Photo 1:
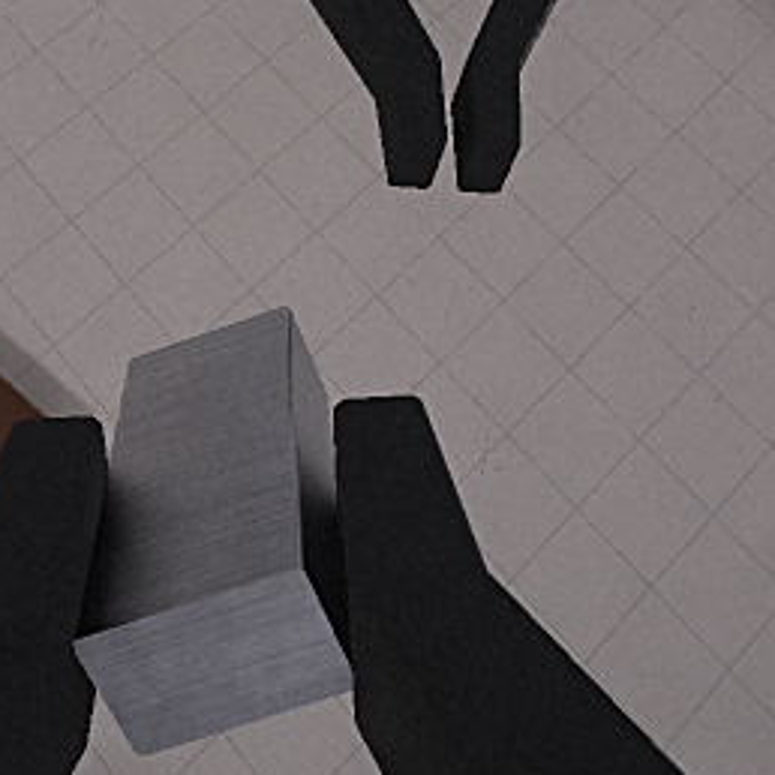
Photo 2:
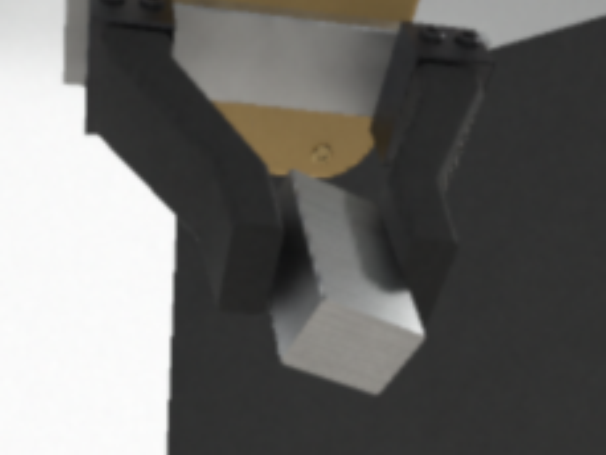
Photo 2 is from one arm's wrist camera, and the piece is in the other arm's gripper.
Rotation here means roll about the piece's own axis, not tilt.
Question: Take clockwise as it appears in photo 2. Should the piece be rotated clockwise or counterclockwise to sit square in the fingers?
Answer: Counterclockwise

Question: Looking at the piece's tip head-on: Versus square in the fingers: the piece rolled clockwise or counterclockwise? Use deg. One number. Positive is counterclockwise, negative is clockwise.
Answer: -18

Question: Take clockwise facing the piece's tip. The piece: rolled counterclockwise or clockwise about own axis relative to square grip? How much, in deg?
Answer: 18° clockwise

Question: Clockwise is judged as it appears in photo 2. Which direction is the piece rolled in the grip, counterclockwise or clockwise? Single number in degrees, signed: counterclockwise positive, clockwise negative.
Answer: -18
